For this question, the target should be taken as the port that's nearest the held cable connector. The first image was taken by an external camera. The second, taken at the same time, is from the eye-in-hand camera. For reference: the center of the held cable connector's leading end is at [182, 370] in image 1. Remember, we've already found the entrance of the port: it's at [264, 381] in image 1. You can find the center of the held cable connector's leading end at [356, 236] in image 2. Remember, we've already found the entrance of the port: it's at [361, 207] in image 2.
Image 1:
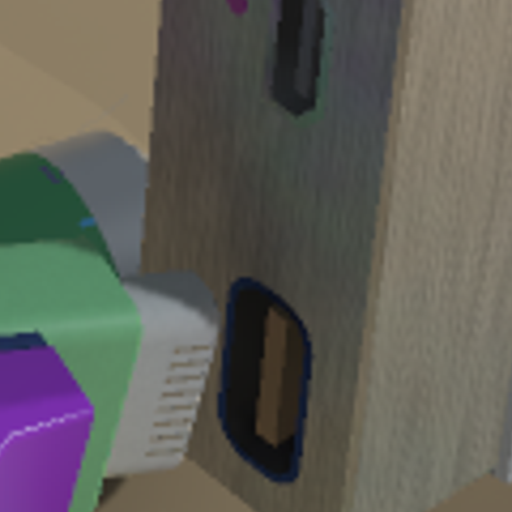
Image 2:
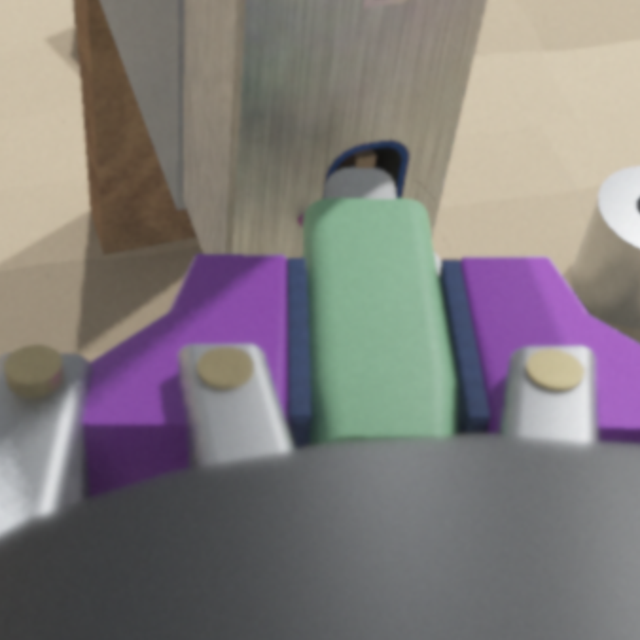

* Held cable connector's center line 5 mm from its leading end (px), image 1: [129, 376]
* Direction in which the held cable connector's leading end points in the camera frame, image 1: [0.90, -0.08, 0.42]
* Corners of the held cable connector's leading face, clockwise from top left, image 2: [325, 166], [396, 167], [384, 300], [319, 300]
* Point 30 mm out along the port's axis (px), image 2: [466, 416]
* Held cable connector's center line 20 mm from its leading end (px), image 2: [367, 357]
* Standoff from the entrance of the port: 6.5 mm
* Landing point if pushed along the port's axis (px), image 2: [336, 195]
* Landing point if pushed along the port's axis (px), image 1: [238, 335]
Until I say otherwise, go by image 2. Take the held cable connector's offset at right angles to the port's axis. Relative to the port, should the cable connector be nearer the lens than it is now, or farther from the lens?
Farther
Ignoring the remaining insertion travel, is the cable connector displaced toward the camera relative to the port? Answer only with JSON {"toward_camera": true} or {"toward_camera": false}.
{"toward_camera": true}
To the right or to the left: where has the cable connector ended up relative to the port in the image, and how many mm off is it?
To the left, 2.0 mm
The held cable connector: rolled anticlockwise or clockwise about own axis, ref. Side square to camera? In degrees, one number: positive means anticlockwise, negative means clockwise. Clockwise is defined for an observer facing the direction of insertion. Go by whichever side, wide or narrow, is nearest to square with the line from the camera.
-7
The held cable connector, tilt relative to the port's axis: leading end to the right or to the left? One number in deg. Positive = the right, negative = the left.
12
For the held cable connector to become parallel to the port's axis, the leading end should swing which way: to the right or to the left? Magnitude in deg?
Left, 12°
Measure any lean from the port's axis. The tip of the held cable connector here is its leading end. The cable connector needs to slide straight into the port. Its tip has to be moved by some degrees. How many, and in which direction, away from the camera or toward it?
18 degrees, toward the camera.
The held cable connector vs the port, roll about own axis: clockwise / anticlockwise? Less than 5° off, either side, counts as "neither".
neither
